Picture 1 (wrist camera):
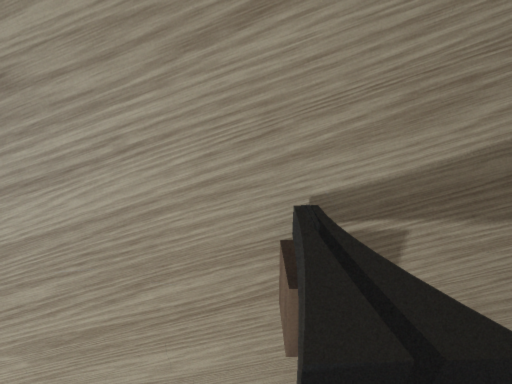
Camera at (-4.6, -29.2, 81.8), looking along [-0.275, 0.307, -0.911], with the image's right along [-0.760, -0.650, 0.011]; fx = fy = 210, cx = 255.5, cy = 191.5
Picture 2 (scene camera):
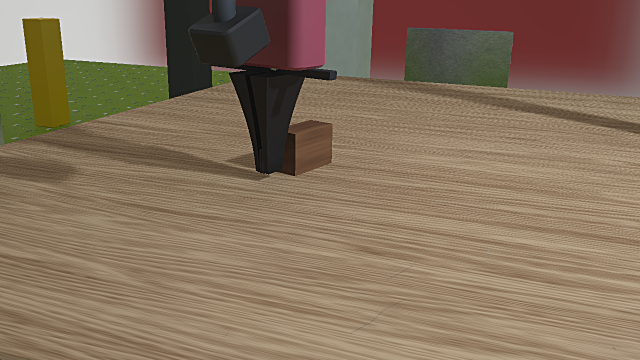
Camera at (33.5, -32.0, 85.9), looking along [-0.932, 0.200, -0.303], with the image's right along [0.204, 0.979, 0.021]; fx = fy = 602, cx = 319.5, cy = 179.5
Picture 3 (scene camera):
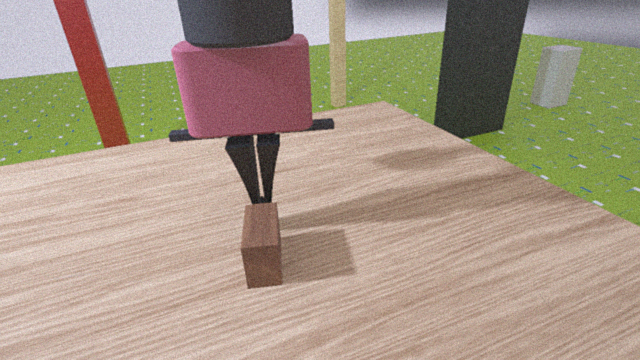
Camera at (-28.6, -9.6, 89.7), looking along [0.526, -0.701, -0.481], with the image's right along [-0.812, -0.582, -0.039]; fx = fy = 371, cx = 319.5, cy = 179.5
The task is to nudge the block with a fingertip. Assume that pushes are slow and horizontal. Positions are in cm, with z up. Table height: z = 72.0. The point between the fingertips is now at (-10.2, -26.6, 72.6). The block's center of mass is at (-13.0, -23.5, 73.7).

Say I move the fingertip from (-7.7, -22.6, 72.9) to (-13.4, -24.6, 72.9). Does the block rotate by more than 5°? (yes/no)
yes
